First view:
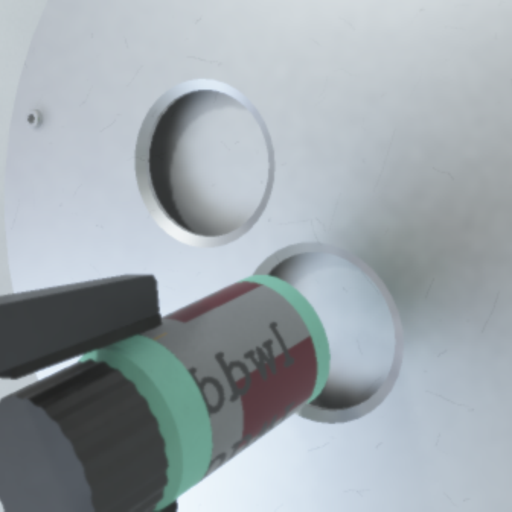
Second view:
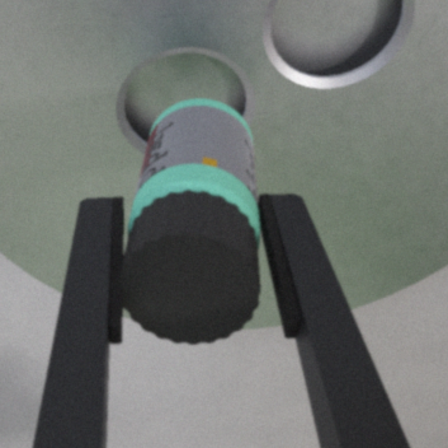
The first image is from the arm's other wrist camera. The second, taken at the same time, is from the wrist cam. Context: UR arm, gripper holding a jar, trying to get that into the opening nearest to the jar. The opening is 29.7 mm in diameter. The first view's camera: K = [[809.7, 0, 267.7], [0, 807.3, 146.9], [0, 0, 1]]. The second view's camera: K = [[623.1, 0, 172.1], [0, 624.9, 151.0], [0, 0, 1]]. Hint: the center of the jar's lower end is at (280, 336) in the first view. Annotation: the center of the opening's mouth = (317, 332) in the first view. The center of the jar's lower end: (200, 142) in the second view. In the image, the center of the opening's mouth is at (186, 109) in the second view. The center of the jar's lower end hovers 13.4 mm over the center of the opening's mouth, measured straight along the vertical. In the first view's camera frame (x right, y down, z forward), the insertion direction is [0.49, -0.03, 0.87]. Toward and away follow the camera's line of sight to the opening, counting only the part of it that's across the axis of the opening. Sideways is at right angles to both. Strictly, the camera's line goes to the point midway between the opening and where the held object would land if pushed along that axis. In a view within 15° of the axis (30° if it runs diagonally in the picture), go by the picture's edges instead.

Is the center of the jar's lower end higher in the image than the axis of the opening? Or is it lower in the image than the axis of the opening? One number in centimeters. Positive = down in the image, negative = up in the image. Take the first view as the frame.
-0.23

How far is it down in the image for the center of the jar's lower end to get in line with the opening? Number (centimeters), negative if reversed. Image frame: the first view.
0.23

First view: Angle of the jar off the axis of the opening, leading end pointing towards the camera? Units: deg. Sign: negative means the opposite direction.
11.7

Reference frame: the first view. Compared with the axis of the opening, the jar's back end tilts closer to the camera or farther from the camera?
farther

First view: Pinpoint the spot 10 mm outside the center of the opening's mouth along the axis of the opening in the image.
(291, 345)

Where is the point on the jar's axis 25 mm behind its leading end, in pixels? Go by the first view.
(178, 397)

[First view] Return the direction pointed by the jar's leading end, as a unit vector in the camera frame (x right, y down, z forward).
[0.61, -0.18, 0.77]

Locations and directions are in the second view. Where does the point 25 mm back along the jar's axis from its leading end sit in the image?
(196, 203)

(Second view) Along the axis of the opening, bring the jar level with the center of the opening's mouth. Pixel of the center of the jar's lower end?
(196, 109)

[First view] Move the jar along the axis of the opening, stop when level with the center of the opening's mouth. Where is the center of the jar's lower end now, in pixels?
(315, 319)

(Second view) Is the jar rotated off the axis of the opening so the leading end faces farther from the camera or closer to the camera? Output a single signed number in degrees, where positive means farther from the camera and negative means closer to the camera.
10.5
